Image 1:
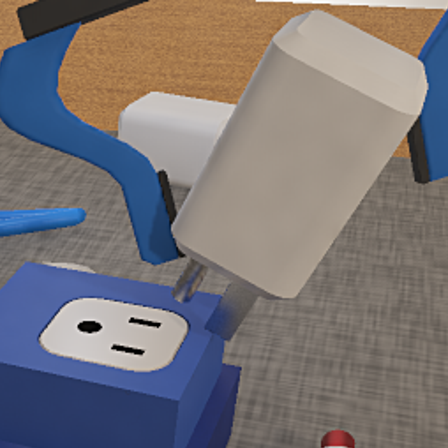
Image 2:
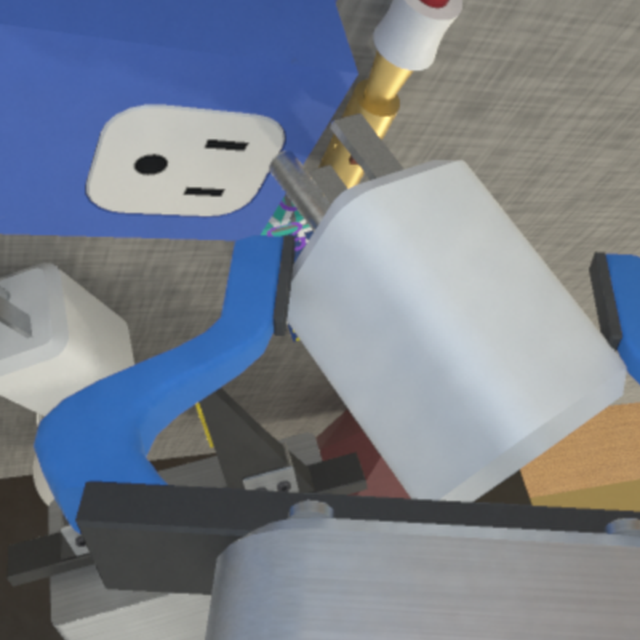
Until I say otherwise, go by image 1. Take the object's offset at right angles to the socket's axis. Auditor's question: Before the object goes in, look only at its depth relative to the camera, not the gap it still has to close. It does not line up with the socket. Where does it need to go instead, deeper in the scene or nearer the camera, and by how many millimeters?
Nearer the camera, 6.2 mm

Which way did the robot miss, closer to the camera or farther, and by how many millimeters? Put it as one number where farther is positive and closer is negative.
+6.2 mm

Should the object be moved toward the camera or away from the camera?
toward the camera

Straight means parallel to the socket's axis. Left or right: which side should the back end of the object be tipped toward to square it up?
Left

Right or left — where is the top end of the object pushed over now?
It is pushed over to the right.

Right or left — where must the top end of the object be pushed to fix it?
It must be pushed to the left.

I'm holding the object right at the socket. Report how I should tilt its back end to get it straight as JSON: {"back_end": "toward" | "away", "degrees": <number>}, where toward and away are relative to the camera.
{"back_end": "away", "degrees": 2}

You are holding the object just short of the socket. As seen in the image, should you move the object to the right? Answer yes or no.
No

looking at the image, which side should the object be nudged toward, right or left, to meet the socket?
left
